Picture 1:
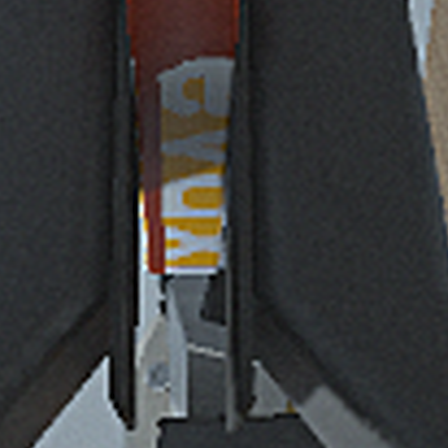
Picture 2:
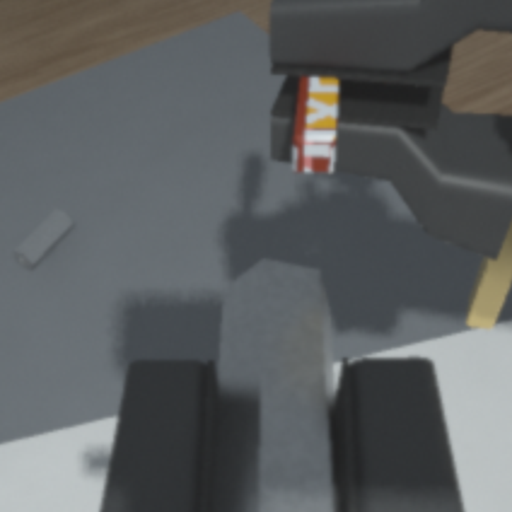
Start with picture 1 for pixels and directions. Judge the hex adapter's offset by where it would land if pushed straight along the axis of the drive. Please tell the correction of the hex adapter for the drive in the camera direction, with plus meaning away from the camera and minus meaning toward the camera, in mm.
-4.1 mm

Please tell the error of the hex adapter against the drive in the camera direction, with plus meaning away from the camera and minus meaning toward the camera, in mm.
+4.1 mm

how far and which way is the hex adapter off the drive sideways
5.6 mm right

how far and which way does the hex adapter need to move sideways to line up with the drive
5.6 mm left

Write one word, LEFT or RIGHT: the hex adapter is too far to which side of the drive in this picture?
RIGHT

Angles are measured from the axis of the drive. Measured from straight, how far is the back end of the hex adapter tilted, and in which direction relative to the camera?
5°, toward the camera

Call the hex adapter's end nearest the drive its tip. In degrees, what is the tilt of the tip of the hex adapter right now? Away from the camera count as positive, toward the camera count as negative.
+5°
